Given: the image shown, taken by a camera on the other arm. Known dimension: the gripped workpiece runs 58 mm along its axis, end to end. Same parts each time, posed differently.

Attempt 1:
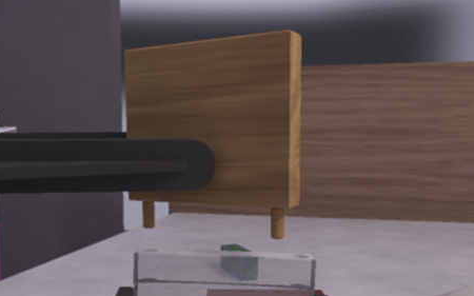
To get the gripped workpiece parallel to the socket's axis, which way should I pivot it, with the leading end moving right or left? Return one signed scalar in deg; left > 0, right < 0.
2
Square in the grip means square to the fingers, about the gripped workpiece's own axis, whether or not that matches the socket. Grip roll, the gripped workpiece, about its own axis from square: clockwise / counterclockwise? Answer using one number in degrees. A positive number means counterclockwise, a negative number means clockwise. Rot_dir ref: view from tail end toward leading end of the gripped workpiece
-28
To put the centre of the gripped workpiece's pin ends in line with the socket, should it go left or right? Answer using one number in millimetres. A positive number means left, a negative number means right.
-5

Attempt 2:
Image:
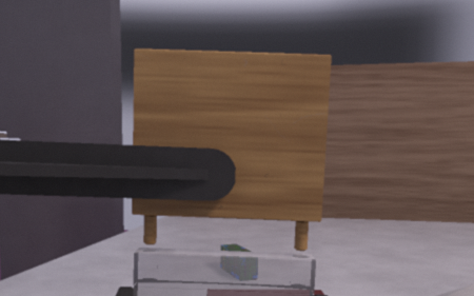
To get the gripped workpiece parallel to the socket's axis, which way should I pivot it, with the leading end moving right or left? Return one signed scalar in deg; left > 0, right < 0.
0
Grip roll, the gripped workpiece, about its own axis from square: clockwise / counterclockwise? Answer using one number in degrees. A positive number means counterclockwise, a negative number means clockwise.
0
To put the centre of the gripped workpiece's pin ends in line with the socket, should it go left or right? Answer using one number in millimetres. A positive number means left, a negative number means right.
0

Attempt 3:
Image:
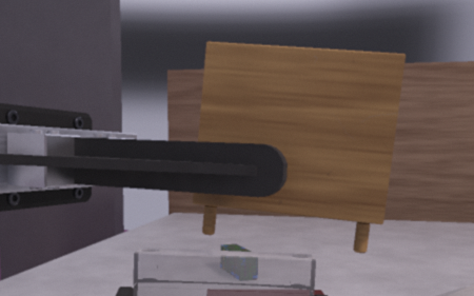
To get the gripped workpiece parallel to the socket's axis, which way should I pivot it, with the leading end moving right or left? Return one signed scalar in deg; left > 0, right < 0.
-3
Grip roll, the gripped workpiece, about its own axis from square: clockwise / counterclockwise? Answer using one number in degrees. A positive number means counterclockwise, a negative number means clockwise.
17
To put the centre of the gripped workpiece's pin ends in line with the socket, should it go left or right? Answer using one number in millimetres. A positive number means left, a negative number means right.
18

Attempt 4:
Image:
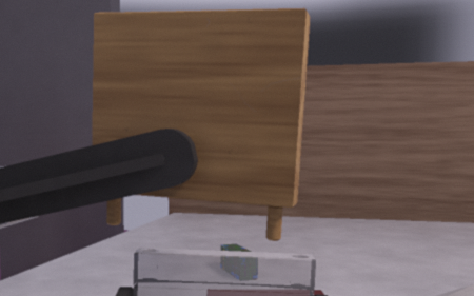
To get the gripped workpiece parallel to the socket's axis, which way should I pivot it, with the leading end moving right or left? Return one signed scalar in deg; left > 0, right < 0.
-1
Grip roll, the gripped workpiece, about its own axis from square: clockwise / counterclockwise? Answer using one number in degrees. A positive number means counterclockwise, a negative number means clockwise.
-1
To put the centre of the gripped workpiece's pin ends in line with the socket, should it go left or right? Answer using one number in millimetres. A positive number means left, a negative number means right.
-10
